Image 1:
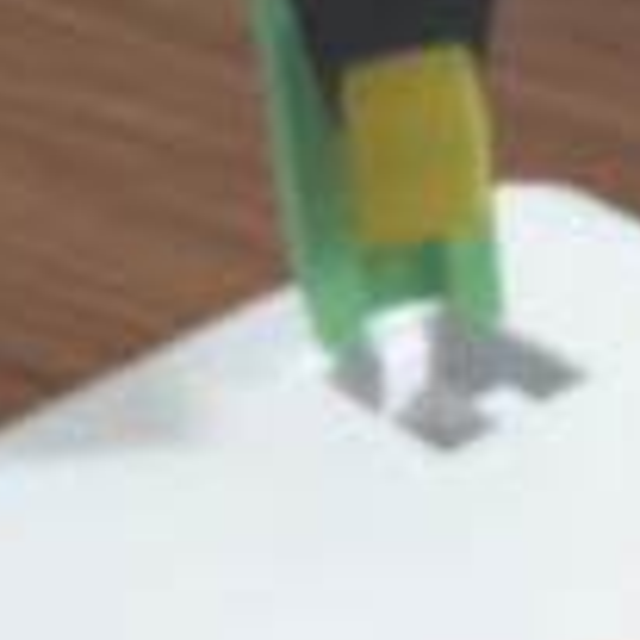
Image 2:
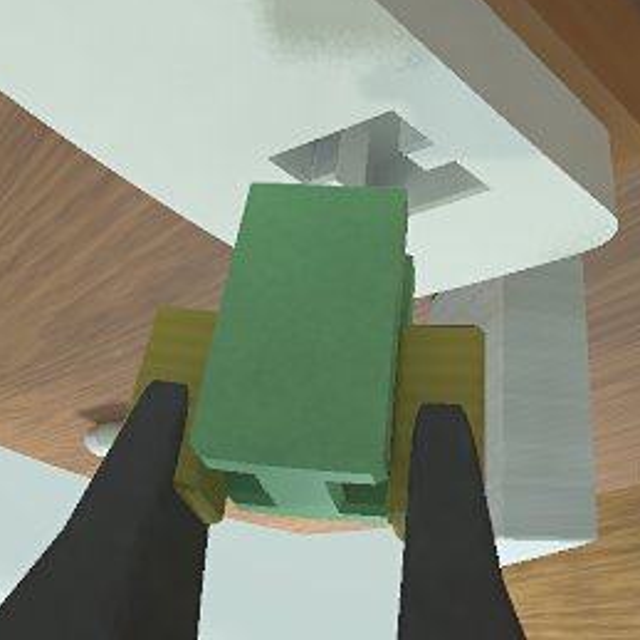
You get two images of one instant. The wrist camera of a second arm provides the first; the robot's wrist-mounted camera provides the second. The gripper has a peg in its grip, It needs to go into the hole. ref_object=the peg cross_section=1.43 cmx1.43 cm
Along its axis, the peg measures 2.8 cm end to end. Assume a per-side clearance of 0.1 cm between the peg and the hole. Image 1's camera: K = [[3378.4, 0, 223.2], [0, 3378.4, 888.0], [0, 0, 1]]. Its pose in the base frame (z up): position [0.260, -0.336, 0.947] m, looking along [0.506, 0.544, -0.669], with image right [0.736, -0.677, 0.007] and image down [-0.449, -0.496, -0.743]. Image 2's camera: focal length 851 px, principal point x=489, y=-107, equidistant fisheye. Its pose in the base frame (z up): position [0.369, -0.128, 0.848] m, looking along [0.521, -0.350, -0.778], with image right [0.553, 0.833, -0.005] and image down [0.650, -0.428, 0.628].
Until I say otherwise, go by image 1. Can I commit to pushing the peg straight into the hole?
Not yet. Swing the peg's rear end 8 deg right, pivoting on its tip. Twist it 34 deg counterclockwise, as seen from its rear end. Shift the peg 4 mm right and 4 mm away from the camera. Then push it straight in.
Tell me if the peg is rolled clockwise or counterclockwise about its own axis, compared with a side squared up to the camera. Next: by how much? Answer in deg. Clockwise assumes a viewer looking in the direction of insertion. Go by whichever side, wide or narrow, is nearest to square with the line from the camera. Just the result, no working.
counterclockwise, 7 deg
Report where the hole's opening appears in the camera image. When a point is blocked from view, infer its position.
x=445, y=368
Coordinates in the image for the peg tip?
x=395, y=291
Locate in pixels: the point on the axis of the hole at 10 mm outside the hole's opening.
x=451, y=258
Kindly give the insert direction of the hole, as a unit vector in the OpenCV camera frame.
[-0.01, 0.74, 0.67]
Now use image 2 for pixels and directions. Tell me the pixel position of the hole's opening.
x=379, y=175
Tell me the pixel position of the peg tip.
x=337, y=226
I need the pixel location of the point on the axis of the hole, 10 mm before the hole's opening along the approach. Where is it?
x=371, y=258
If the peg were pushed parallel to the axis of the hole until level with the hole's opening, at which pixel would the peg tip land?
x=347, y=149
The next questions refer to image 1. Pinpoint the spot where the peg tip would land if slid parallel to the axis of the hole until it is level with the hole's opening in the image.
x=390, y=392
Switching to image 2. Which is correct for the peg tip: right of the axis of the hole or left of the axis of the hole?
left
